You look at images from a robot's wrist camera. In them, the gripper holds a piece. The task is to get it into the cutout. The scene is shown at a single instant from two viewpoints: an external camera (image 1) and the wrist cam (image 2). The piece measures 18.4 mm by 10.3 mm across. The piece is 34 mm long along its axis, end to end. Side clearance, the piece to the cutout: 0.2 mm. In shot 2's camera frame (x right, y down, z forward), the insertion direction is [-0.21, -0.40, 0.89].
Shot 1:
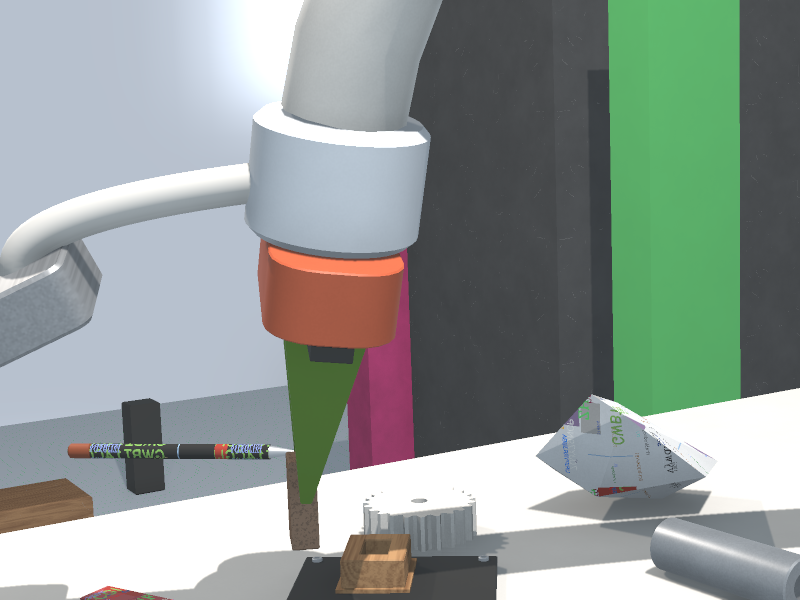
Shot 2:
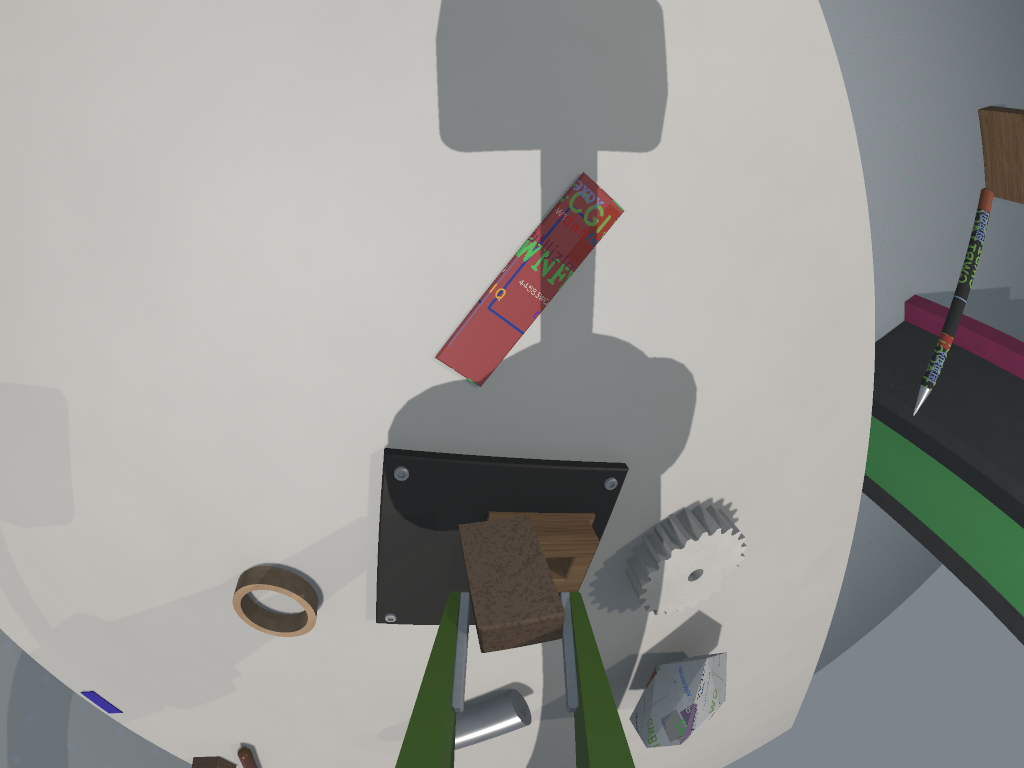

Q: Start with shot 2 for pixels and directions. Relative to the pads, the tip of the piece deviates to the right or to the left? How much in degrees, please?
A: Left, 12°

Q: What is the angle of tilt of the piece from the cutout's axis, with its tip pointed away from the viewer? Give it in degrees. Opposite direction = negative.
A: 0

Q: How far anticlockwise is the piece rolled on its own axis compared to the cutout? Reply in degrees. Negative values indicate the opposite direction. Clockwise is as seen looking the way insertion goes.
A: 13

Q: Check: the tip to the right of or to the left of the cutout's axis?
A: Left

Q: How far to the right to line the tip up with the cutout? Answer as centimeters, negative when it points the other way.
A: 1.0

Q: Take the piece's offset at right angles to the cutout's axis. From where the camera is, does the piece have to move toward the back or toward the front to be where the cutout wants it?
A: back
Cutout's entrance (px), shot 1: (376, 546)
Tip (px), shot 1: (304, 542)
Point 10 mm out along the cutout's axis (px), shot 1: (375, 522)
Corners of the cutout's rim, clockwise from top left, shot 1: (365, 539), (391, 539), (387, 554), (360, 554)
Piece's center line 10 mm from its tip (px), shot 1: (303, 517)
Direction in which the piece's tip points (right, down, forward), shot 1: [0.04, 0.99, 0.13]
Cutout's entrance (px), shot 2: (543, 570)
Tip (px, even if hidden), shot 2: (494, 532)
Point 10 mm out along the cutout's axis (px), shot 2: (551, 592)
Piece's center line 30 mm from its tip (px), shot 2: (519, 622)
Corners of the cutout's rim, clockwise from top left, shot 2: (518, 559), (574, 558), (565, 579), (512, 581)
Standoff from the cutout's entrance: 0.9 cm
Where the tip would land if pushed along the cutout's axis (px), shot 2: (488, 511)
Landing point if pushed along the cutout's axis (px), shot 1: (305, 565)

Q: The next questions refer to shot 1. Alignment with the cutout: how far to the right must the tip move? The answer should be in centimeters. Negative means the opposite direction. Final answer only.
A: 2.8

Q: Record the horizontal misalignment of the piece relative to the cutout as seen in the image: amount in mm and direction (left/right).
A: 28 mm left

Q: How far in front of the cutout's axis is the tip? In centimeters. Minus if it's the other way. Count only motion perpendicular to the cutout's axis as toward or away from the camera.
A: 1.9
